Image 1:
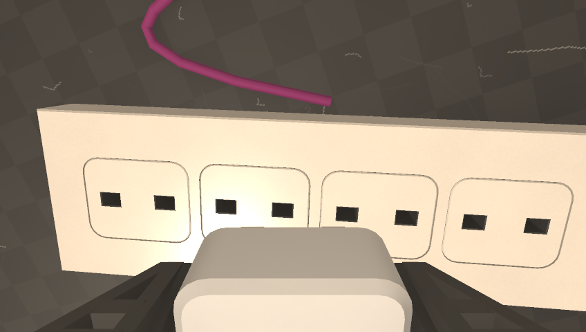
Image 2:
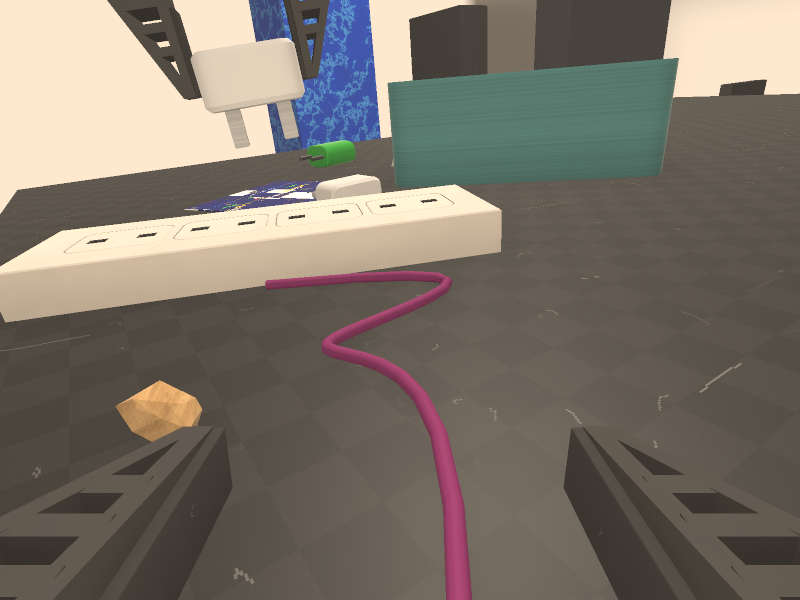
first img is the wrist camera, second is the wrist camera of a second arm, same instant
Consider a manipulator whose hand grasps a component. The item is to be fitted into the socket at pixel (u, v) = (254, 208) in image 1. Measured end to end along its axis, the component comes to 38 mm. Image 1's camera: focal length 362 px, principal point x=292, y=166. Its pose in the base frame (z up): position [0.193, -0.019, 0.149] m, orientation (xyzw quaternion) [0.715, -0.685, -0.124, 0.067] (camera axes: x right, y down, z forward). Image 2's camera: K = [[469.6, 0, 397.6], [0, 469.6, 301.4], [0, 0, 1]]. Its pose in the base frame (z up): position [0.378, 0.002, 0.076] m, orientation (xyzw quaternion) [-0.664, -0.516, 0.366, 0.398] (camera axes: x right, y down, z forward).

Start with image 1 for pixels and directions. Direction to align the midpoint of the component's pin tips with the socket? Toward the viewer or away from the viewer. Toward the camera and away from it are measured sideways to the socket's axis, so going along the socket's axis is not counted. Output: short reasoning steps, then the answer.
Image 1: leading end at x=292, y=232, socket at x=254, y=208
Image 2: leading end at x=267, y=142, socket at x=318, y=214
Let g be the gap along the axis, d the offset away from image 1's camera, and s the offset to the right in image 1
s ≈ 14.3 mm
In image 1 it looks 1.1 mm out along the axis: 0.42 g + 0.9 d - 0.11 s = 1.1
In image 2 it looks 33.8 mm out along the axis: 0.97 g + 0.22 d + 0.06 s = 33.8
Solving: g = 37.2 mm, d = -14.4 mm
Final answer: away
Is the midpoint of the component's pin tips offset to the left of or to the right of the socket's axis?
right
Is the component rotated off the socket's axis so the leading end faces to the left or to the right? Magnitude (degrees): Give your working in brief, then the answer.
Leading end at x=292, y=232
30 mm back along its center line: x=292, y=305
If it were straight, that would be at x=279, y=299
The difference has a component of 14.4 px to the right
At about 5.09 px/mm, that's 14.4 / 5.09 = 2.8 mm
Its tail end leans asin(2.8 / 30) = 5° that way, so its leading end points to the left
Final answer: left, 5 degrees
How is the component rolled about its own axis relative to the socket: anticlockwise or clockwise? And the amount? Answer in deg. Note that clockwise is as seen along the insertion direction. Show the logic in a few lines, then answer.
Across its leading end, its midline runs from x=241, y=232 to x=344, y=232
Matched to the socket, that would run from x=241, y=230 to x=344, y=233
So it's rolled about 2° anticlockwise
Final answer: anticlockwise, 2 degrees
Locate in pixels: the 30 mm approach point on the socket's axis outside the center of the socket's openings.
x=235, y=245
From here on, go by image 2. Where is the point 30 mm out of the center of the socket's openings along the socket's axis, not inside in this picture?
x=309, y=152
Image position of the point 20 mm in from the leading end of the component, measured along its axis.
x=255, y=94
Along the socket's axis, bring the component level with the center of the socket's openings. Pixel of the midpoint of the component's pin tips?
x=282, y=223
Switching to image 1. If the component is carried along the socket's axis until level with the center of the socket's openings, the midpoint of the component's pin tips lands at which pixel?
x=301, y=188
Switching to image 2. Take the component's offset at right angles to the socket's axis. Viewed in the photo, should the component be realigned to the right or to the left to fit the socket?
Right
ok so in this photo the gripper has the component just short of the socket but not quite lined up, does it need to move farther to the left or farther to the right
farther to the right
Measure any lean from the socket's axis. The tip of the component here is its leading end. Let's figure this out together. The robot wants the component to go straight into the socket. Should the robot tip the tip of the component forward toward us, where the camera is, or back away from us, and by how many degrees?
Back away from us, 2 degrees.
